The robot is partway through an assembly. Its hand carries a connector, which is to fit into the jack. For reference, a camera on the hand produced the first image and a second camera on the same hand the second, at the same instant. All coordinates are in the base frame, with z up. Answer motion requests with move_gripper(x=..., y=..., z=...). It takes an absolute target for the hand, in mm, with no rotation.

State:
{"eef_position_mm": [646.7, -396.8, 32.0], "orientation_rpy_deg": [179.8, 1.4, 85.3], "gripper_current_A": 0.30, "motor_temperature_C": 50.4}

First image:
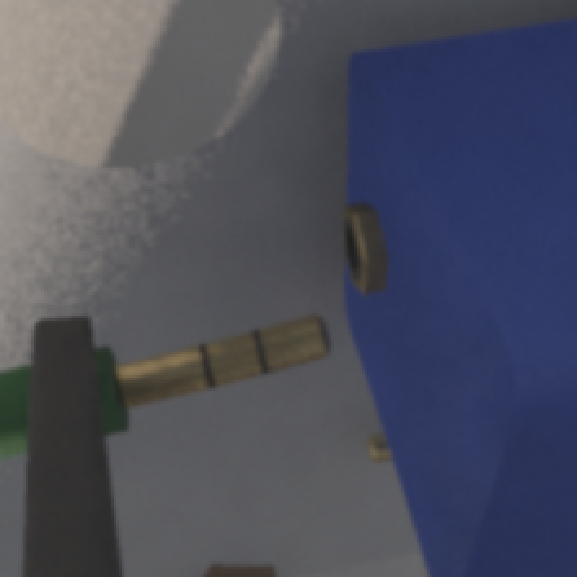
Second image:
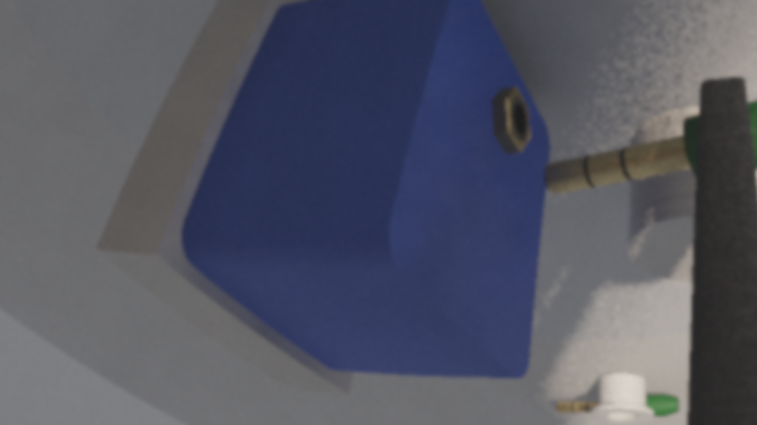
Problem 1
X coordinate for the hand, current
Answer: 646.7
